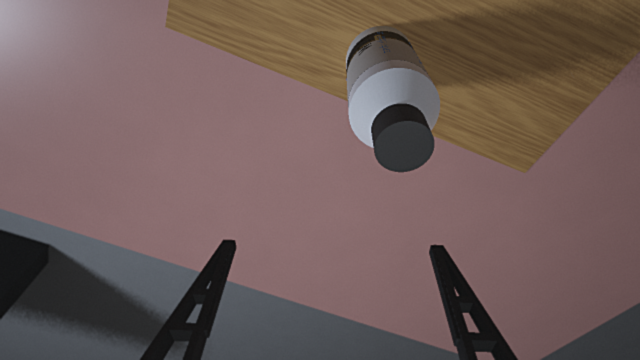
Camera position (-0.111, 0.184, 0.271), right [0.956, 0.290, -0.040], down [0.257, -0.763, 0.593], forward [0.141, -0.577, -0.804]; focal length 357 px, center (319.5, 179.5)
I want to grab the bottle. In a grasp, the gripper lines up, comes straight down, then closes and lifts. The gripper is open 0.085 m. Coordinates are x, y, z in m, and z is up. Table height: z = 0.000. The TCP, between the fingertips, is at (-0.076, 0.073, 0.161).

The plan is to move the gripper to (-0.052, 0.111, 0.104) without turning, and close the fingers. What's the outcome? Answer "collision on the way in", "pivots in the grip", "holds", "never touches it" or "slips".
holds

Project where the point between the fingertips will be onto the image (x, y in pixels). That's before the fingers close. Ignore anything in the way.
(401, 126)
